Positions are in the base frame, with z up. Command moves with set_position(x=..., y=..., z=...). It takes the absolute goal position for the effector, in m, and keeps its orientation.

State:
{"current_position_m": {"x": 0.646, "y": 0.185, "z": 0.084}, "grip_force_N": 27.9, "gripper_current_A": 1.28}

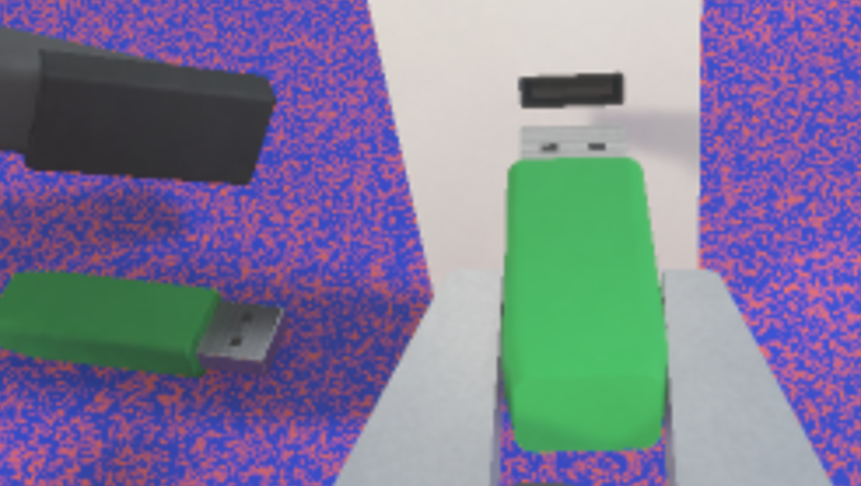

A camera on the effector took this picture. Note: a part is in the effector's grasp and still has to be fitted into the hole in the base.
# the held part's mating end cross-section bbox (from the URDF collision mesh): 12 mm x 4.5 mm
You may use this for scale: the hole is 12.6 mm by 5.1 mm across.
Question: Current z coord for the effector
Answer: 0.084 m
